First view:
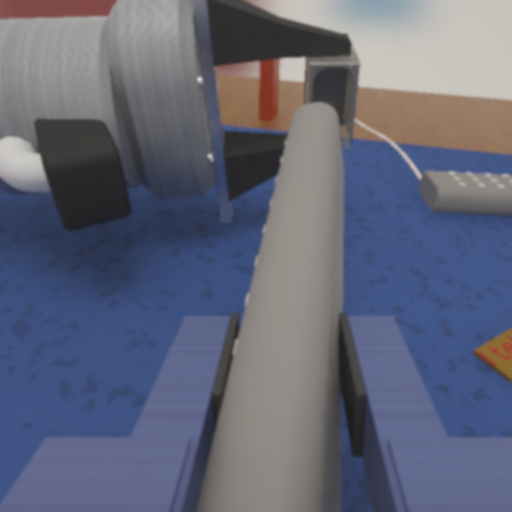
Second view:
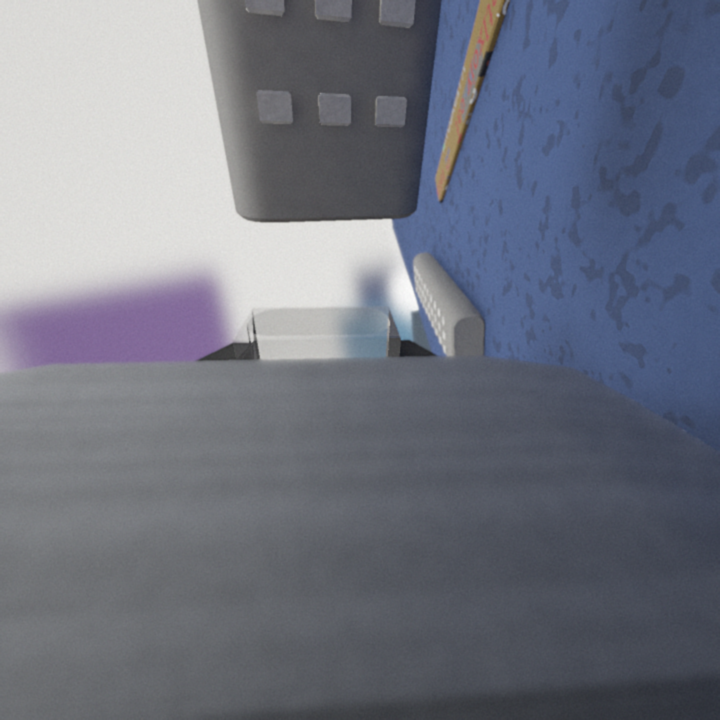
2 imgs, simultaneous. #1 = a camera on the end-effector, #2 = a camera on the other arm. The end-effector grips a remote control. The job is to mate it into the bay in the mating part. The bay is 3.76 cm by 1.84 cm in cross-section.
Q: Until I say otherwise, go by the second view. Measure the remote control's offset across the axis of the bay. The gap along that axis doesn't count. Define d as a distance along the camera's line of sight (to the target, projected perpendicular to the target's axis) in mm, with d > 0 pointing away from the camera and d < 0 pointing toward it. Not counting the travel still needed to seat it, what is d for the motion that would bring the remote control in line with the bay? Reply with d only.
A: 7.3
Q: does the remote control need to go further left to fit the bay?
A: yes
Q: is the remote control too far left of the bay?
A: no
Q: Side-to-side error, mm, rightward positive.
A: 3.2 mm
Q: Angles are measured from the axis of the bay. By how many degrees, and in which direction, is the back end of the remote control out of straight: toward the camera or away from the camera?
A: 6°, toward the camera
